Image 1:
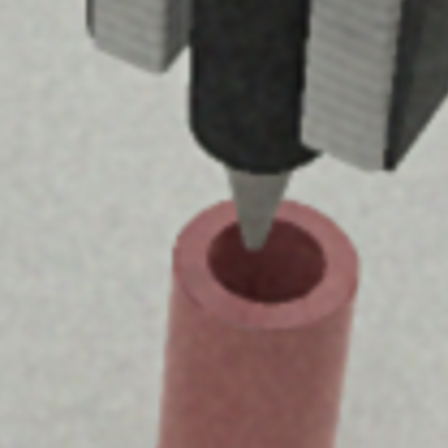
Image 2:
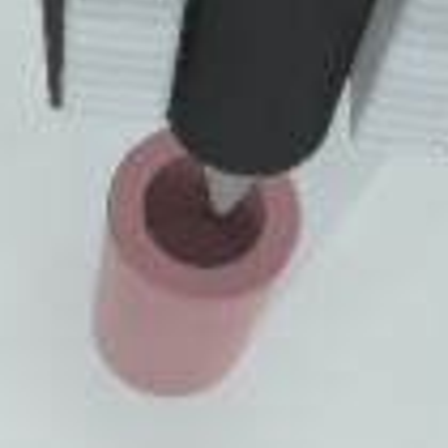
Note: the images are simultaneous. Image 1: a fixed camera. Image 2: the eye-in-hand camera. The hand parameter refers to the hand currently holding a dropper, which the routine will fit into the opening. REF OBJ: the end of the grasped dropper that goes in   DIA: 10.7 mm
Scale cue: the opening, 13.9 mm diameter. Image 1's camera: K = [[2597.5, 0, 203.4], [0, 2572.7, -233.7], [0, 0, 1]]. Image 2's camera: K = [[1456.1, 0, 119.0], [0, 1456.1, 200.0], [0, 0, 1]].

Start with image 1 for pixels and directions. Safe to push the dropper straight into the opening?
No. Swing the dropper's upper end 5° away from the camera, pivoting on its tip. Shift the dropper 1.7 mm right. Then push it straight in.
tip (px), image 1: x=254, y=242
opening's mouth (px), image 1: x=266, y=259
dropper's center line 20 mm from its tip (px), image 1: x=261, y=127
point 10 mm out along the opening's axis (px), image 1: x=273, y=198
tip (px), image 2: x=222, y=204
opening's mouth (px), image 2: x=204, y=209
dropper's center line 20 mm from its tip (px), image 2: x=245, y=111
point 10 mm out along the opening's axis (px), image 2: x=215, y=174
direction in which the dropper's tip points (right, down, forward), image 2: [-0.05, 0.46, 0.89]
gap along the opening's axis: 1.9 mm
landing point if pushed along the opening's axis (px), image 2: x=220, y=210
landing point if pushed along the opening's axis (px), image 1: x=252, y=254
